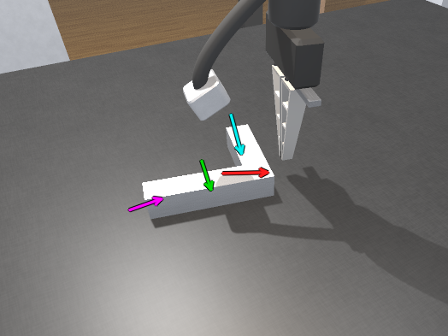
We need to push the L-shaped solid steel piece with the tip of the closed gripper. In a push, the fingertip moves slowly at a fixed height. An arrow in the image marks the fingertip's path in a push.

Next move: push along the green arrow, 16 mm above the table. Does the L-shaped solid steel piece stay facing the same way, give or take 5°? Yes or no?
No
